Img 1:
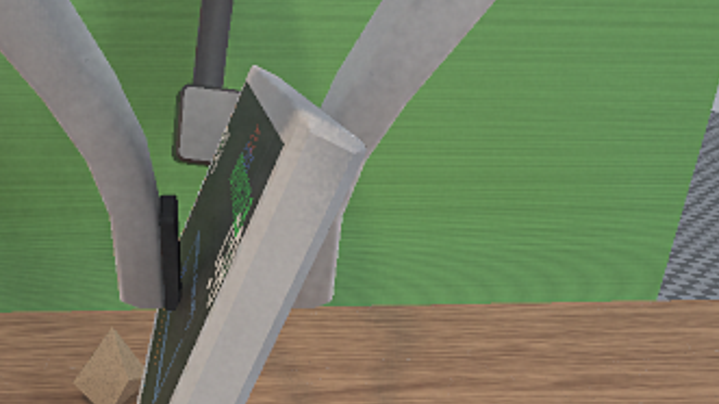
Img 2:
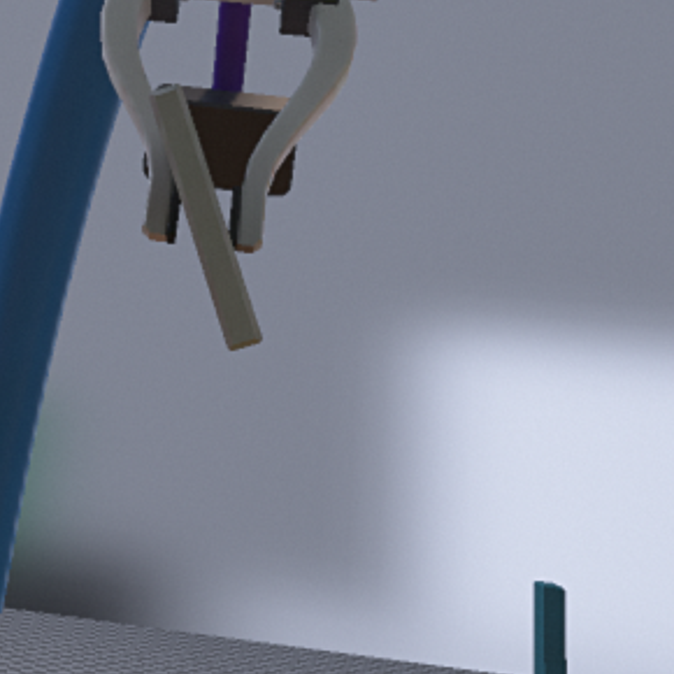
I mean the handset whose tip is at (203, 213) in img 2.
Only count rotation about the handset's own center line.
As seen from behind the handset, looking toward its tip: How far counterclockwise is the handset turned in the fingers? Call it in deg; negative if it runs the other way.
-24
